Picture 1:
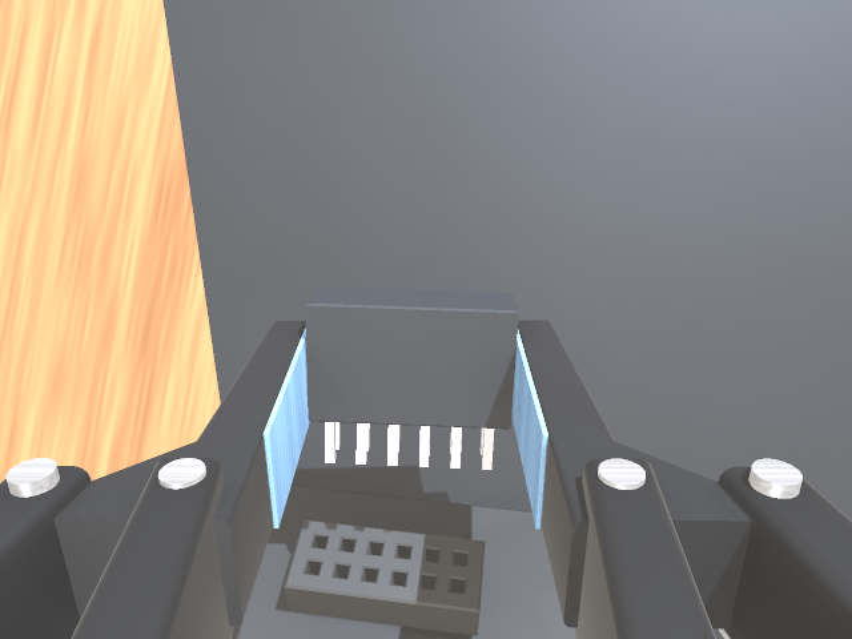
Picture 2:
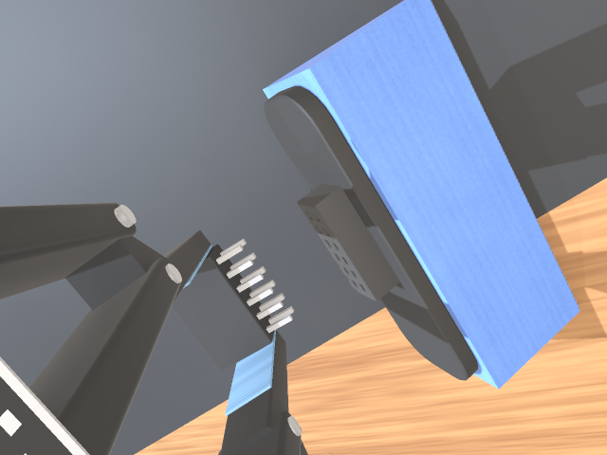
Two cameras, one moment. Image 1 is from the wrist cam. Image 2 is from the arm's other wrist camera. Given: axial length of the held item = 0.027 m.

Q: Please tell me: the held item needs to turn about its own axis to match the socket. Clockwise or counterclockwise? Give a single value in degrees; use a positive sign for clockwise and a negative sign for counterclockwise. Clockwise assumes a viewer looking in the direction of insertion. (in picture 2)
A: 6
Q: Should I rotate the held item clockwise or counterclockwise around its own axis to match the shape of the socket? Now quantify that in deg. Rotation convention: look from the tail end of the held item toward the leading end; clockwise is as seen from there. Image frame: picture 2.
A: 6° clockwise
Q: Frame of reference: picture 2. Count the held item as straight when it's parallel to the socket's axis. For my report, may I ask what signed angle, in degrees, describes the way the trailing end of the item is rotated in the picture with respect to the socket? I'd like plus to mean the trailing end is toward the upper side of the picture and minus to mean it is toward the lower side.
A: +8°
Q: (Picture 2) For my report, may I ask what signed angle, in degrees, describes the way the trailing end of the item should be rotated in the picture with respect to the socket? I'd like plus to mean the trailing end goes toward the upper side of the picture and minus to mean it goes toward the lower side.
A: -8°
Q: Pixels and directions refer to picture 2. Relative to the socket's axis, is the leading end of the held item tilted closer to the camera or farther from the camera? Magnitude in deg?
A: 25° closer
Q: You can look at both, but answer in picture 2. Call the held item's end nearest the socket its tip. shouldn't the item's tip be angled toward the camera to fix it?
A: no
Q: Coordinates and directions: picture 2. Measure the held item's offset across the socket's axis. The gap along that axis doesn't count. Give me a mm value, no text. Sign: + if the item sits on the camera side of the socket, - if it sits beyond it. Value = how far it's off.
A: -7
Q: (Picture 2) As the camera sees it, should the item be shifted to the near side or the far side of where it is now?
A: the near side
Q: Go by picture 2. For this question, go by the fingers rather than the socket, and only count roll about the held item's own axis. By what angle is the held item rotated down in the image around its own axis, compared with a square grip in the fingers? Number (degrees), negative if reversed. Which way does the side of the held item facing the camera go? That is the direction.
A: 1
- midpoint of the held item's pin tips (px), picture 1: [409, 457]
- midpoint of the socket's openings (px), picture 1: [386, 562]
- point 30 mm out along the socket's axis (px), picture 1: [378, 458]
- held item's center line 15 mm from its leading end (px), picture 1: [411, 372]
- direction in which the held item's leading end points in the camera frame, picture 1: [-0.03, 0.96, 0.29]
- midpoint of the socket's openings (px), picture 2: [336, 252]
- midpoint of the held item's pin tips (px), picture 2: [267, 279]
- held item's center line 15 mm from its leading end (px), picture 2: [226, 303]
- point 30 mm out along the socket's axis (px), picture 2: [252, 319]
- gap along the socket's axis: 19 mm
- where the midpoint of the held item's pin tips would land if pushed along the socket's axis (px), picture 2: [318, 239]
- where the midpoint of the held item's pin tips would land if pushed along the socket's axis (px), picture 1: [411, 520]
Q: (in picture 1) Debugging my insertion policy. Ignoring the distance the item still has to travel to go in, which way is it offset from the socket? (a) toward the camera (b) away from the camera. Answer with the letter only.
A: b
